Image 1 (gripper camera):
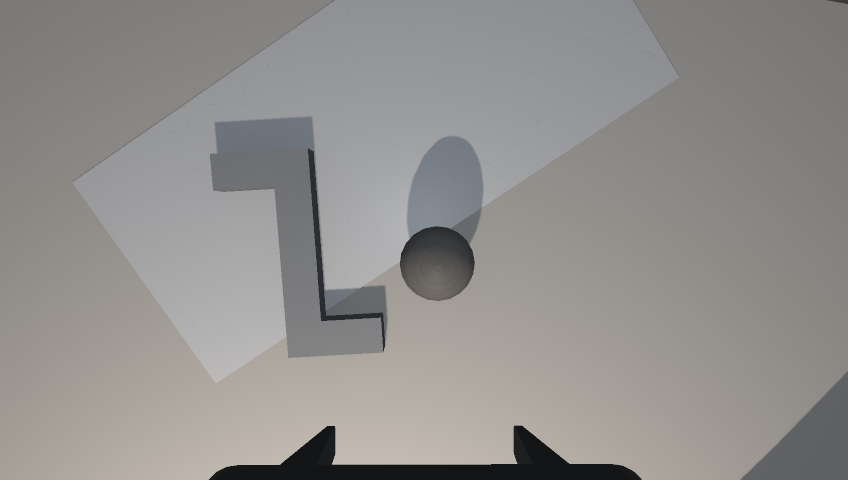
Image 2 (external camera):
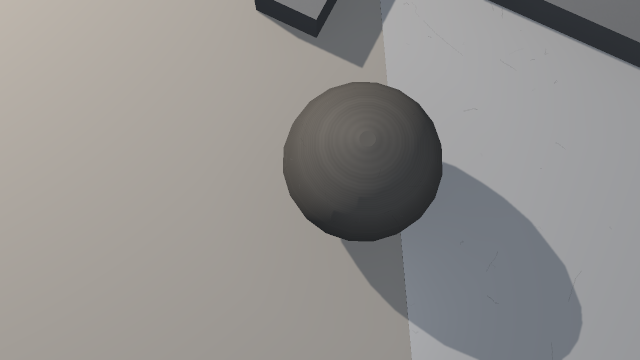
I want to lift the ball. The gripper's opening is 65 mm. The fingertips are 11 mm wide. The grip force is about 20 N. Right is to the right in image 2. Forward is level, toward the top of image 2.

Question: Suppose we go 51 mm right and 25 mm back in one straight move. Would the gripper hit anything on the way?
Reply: No.
